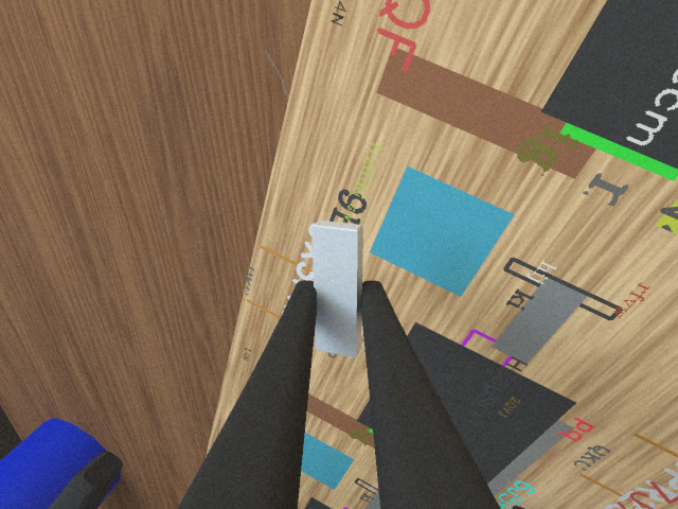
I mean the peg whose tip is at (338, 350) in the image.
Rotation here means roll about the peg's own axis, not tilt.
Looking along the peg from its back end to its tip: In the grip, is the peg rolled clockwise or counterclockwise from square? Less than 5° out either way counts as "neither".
clockwise
